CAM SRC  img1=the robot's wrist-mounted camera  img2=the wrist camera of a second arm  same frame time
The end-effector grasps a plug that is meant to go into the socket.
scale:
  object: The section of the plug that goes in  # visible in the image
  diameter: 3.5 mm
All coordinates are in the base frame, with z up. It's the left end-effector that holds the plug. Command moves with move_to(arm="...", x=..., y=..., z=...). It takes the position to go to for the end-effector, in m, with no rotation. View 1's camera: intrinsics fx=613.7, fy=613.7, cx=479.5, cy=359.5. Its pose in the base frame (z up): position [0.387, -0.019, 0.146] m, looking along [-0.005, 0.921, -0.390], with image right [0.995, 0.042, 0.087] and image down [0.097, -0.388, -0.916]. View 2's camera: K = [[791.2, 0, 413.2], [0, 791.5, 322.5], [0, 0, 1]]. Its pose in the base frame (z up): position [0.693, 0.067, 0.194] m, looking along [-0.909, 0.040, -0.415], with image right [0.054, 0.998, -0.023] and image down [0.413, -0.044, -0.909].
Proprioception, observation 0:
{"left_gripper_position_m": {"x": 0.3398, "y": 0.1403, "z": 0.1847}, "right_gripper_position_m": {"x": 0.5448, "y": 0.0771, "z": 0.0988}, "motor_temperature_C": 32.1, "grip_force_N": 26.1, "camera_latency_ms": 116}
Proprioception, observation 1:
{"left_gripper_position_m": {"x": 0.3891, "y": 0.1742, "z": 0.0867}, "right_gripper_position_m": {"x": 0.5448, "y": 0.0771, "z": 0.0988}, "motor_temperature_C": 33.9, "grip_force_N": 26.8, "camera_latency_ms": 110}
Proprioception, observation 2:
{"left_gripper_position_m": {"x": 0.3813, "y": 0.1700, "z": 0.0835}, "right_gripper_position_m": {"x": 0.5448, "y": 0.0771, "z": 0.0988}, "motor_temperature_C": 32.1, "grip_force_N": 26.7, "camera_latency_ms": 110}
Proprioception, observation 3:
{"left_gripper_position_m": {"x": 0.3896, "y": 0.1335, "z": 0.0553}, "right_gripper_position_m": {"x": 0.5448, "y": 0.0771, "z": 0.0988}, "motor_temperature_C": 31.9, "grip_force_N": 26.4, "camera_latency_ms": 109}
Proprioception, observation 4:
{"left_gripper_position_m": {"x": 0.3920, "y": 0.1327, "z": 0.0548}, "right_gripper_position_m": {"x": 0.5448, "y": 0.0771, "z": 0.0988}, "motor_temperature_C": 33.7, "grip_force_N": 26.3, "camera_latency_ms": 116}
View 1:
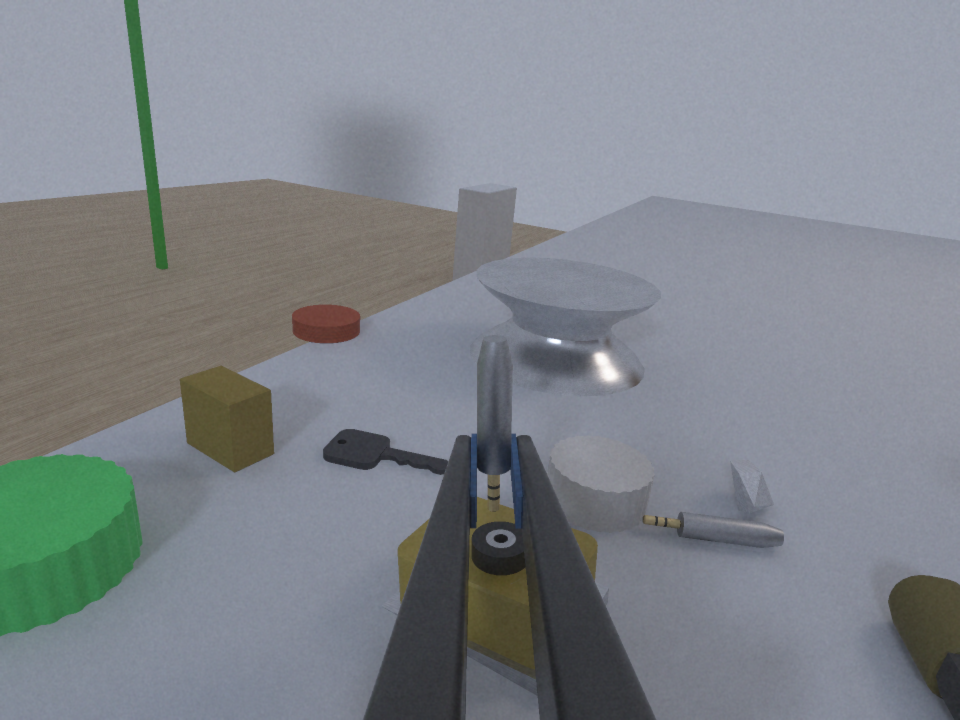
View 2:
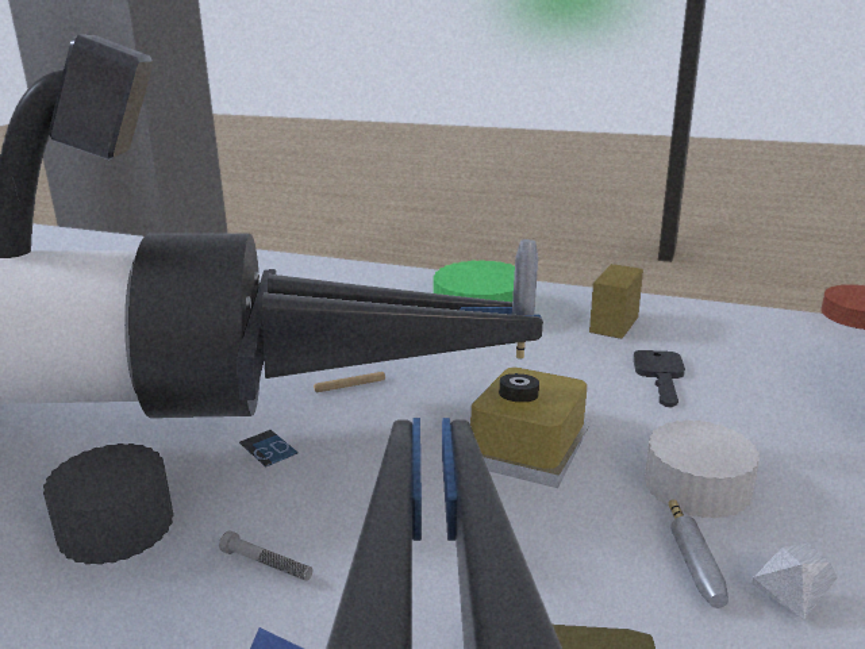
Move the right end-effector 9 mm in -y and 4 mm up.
move_to(arm="right", x=0.5448, y=0.0681, z=0.1028)
